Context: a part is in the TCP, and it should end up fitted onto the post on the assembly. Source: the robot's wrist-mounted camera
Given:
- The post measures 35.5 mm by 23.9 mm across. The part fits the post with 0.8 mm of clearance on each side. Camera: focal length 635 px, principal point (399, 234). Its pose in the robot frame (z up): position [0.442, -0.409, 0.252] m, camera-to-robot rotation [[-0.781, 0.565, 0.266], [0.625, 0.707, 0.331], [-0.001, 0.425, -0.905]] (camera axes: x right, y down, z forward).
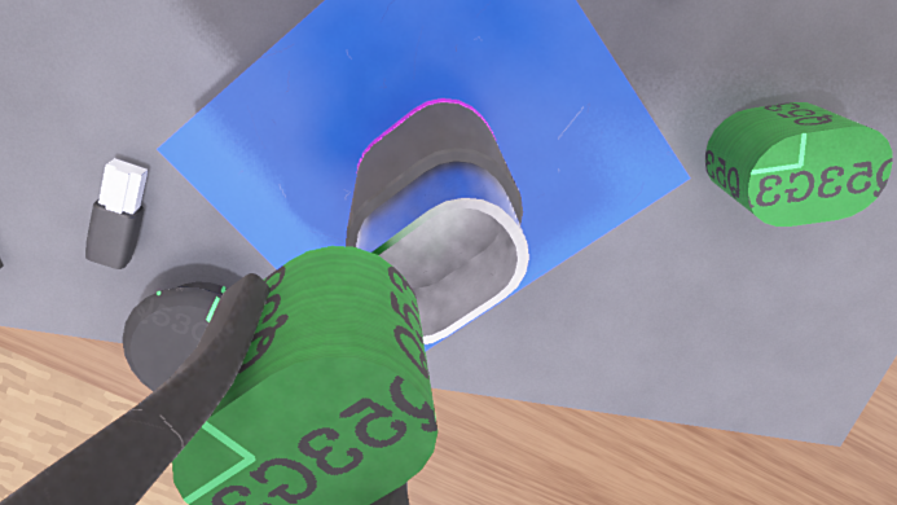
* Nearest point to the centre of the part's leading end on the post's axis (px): (439, 286)
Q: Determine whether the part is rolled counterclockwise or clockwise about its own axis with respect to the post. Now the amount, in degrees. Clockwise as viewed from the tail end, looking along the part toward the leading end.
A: 0°
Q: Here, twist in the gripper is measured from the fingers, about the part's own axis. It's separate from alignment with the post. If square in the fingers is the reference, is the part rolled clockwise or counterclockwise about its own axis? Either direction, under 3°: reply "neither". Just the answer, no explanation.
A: neither
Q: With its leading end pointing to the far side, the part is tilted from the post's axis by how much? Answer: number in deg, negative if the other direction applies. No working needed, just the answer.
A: -4
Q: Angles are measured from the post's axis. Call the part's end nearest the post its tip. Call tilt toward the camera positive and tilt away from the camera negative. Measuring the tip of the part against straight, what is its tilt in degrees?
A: +4°
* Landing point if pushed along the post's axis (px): (317, 319)
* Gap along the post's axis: 0.0041 m
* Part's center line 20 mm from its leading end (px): (308, 407)
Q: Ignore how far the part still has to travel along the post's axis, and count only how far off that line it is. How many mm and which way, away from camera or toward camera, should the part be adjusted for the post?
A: 11.6 mm toward the camera.
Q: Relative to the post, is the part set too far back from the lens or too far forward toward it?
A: Too far back from the lens, 11.6 mm.
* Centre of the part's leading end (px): (314, 331)
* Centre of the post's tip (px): (438, 275)
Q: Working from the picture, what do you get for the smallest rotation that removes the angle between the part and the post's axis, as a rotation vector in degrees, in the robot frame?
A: [6, 0, 0]
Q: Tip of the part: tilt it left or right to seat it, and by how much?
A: Right by 4°
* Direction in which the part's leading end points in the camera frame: [-0.07, -0.49, 0.87]
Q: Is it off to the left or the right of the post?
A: left
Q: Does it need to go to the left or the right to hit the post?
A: right
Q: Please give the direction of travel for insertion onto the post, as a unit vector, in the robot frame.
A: [0.00, 0.00, -1.00]
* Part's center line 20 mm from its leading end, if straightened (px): (299, 400)
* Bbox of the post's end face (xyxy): [350, 198, 527, 345]
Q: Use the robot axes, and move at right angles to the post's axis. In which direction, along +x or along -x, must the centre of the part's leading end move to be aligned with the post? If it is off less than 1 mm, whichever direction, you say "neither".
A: -x
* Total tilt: 6°
